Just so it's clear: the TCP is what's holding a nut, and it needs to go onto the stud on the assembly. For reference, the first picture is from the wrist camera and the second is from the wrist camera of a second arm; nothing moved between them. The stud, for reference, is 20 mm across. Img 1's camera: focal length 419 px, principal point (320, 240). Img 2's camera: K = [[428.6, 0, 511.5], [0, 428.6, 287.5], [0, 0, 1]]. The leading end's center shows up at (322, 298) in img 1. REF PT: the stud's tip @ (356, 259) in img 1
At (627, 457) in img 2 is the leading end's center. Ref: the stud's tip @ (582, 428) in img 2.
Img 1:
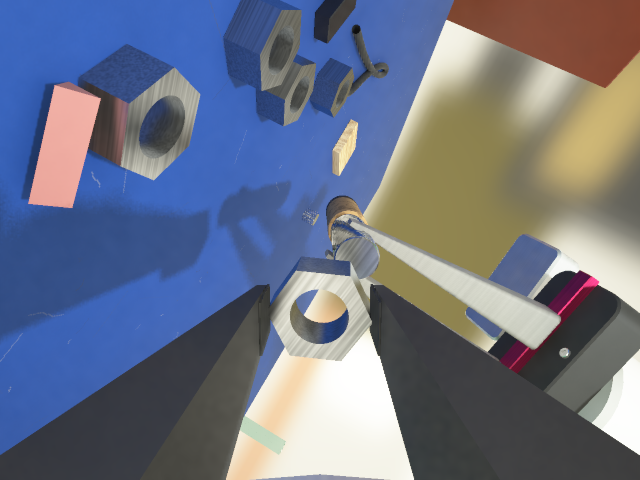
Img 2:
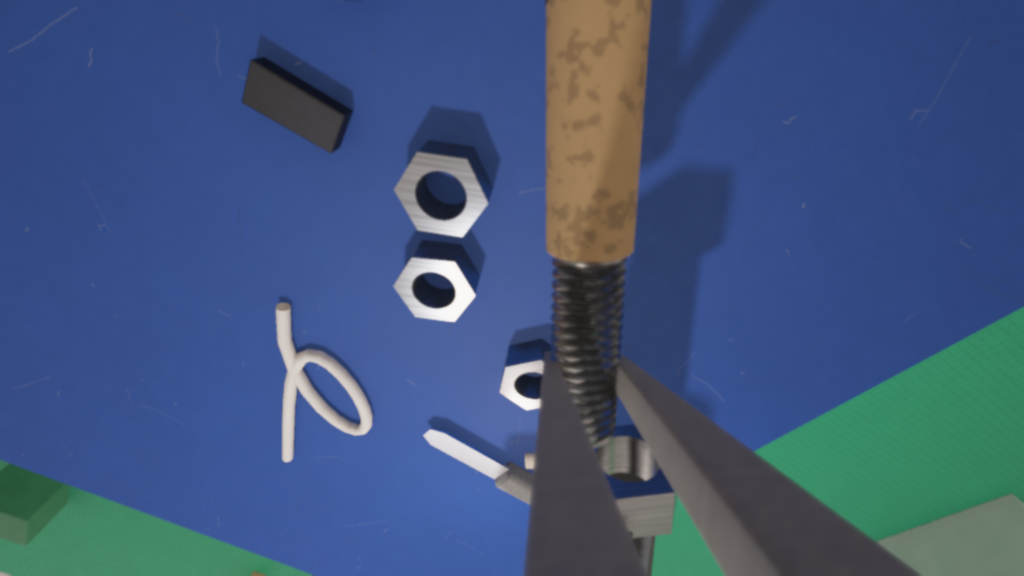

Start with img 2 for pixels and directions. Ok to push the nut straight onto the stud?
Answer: No. Tilt the nut's tail end 2 degrees to the left and 3 degrees toward the viewer, pivoting on its leading end. Move the nut 14.5 mm to the left and 10.8 mm toward the viewer. Then slide it straight on.
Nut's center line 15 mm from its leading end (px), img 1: (319, 314)
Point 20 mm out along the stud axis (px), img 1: (361, 273)
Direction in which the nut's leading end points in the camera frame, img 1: [0.07, -0.25, 0.97]
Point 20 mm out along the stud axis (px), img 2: (580, 479)
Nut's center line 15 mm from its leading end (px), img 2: (626, 491)
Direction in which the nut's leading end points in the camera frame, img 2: [-0.08, -0.92, -0.38]
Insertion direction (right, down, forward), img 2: [-0.03, -0.94, -0.33]
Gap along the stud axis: 17.8 mm
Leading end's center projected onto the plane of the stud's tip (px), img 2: (631, 412)
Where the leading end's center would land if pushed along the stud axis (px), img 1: (321, 282)
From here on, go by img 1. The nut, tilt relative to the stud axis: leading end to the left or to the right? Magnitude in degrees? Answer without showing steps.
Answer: Right, 4 degrees
